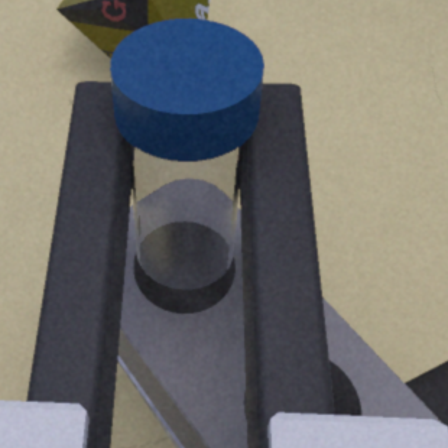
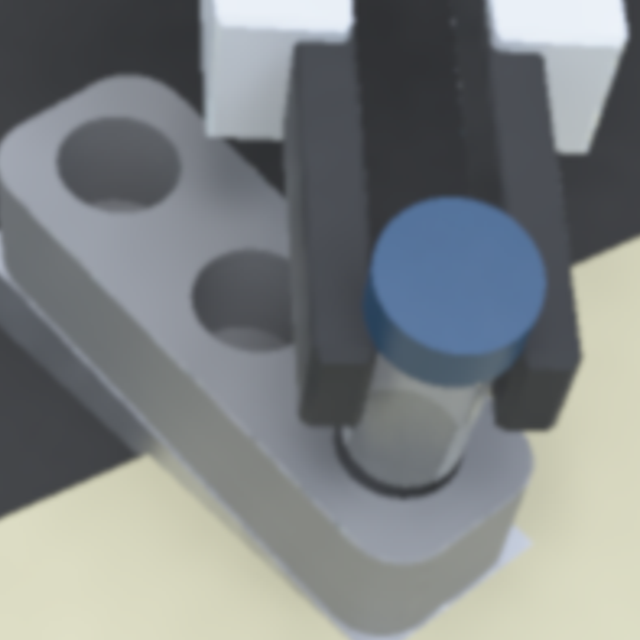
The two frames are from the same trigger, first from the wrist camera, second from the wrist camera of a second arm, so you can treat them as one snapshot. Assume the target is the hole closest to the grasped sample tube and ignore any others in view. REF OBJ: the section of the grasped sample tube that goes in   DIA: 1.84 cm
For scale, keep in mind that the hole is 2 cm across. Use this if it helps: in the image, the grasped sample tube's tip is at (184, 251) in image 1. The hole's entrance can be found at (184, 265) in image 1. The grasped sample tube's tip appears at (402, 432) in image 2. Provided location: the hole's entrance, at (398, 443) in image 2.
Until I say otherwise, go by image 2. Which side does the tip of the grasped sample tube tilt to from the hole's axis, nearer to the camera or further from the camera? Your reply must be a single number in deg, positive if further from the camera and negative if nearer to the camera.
8.5
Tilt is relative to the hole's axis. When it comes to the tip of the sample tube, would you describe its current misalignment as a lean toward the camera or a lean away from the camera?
Away
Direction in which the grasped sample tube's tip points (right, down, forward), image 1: [0.04, 0.70, 0.72]
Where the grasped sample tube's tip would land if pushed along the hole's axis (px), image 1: (184, 261)
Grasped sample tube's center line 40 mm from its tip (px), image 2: (451, 296)
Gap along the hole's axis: 4.2 mm
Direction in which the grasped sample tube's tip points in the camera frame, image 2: [-0.13, 0.28, 0.95]
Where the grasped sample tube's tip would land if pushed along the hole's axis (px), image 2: (398, 448)
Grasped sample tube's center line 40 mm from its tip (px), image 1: (186, 90)
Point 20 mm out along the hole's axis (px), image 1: (184, 213)
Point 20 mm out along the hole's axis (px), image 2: (419, 363)
